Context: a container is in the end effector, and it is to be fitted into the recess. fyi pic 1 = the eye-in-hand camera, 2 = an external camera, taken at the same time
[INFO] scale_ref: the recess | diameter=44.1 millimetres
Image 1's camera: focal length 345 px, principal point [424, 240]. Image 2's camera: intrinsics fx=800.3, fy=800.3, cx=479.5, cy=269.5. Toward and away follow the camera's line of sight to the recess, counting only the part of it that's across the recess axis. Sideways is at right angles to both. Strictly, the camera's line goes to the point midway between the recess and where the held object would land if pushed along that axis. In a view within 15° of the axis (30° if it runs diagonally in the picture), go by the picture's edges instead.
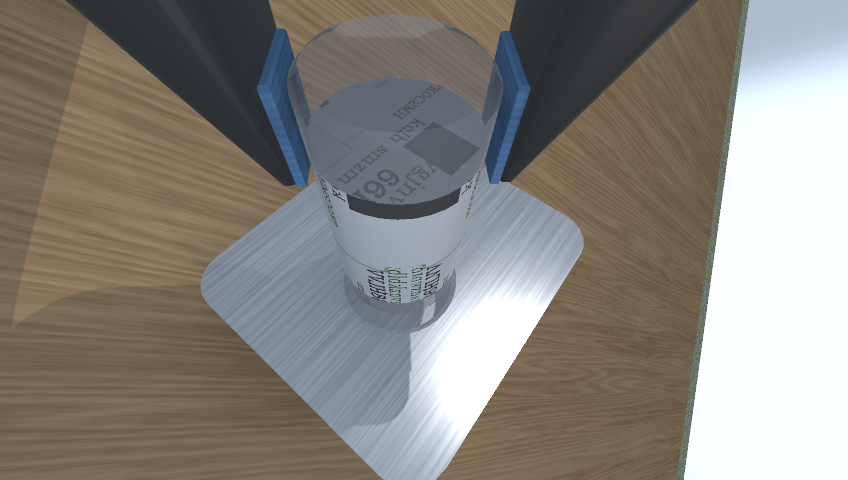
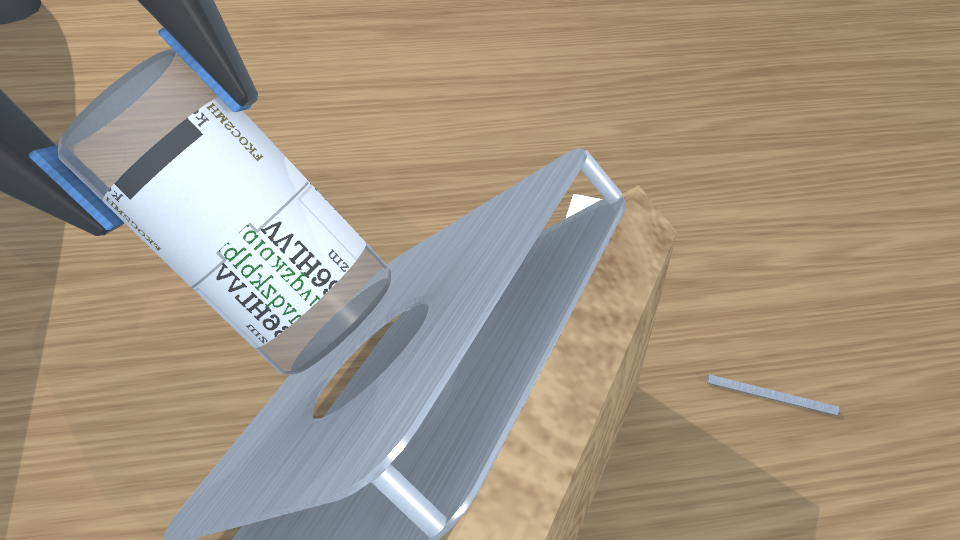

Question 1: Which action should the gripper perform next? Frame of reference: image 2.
It's lined up and straight, so push it straight in.
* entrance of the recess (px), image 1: [398, 276]
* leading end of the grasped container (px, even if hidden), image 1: [400, 264]
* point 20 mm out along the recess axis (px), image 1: [397, 252]
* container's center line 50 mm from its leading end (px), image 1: [398, 174]
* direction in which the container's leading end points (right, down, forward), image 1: [-0.05, 0.52, 0.85]
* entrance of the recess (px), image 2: [367, 356]
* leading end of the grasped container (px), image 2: [340, 324]
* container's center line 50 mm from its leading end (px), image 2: [206, 188]
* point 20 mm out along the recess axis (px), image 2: [316, 305]
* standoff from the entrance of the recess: 11.7 mm
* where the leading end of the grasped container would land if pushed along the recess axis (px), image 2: [370, 354]
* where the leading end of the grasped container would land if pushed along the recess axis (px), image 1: [400, 277]
